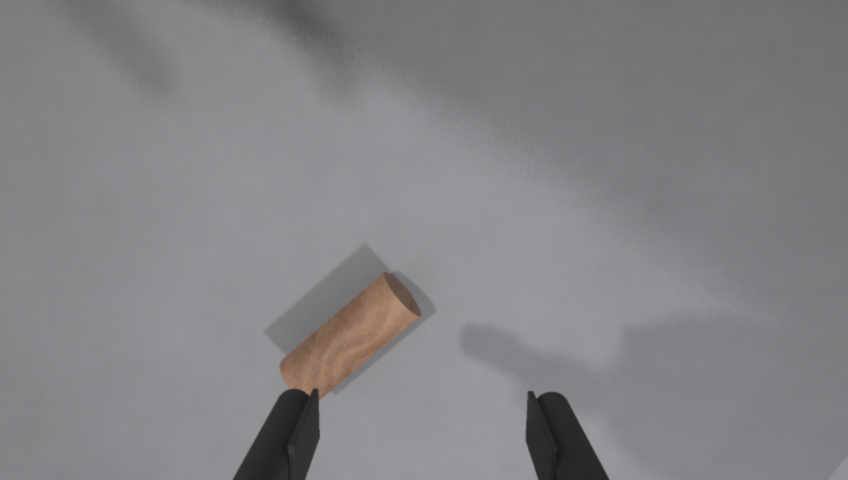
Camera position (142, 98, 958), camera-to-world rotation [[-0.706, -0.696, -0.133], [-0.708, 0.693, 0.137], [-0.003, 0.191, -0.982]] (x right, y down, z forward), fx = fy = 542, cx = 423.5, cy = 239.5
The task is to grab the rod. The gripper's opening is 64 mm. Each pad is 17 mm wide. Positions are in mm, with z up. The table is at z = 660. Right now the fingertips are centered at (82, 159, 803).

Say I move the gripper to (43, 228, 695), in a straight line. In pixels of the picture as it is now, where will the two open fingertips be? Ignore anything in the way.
(323, 443) and (443, 444)

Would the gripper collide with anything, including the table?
No.

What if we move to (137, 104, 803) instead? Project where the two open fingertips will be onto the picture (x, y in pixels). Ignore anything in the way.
(310, 161) and (536, 163)

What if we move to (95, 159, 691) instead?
(343, 285) and (469, 287)

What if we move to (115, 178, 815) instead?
(181, 400) and (405, 403)

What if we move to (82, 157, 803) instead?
(324, 408) and (531, 410)
